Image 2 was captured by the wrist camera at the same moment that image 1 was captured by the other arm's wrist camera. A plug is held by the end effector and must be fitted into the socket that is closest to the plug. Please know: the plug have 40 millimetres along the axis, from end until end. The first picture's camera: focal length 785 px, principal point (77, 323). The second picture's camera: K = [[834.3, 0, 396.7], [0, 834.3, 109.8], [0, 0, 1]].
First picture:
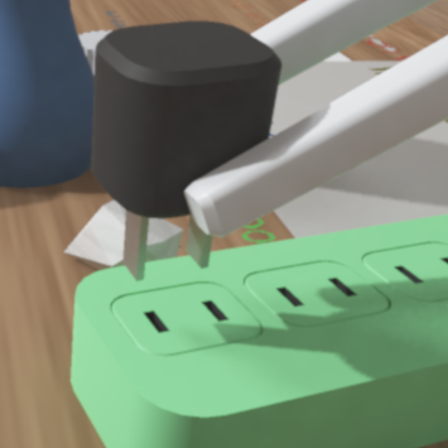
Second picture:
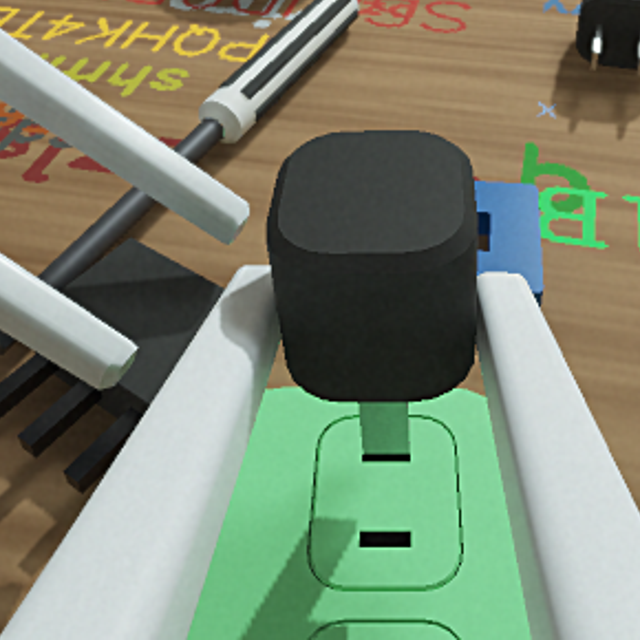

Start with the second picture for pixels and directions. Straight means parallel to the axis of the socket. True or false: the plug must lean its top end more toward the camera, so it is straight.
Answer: True
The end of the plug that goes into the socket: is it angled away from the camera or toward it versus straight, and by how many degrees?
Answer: Toward the camera, 2°
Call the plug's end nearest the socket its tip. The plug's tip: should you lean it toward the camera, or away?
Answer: away
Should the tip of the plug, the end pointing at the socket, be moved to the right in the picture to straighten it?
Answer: No
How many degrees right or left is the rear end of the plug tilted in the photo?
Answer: 2° left.
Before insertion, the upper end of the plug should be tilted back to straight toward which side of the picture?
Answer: Right
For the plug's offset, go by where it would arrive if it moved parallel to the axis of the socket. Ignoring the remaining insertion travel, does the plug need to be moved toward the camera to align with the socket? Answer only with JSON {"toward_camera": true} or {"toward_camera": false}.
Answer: {"toward_camera": true}
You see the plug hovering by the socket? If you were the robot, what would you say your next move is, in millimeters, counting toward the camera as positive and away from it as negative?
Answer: +5.7 mm
